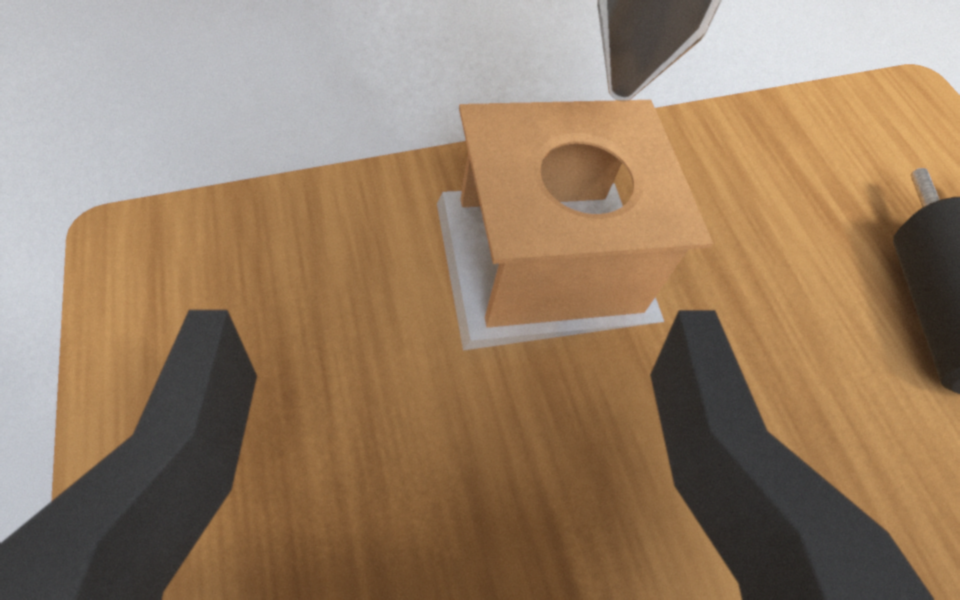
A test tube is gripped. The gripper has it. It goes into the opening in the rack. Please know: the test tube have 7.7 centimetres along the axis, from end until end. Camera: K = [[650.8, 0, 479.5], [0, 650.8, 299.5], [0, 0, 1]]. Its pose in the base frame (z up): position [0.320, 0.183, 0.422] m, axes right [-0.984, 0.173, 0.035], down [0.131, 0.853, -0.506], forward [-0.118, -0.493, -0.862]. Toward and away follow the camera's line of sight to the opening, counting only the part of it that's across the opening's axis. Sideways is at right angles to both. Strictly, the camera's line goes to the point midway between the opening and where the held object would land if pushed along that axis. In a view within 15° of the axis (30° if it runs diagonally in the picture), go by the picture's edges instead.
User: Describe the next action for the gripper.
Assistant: It's lined up and straight, so guide it straight in.
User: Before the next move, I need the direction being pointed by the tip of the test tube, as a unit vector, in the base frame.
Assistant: [0.09, 0.00, -1.00]
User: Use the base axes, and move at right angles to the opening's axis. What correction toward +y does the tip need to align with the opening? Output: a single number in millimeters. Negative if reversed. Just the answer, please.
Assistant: 0.0
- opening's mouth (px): (588, 174)
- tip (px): (620, 92)
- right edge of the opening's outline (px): (633, 190)
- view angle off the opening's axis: 45°
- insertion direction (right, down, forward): [-0.13, 0.52, 0.85]
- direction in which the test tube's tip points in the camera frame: [-0.13, 0.52, 0.85]
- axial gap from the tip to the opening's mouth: 24.3 mm
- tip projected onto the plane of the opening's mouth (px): (588, 174)
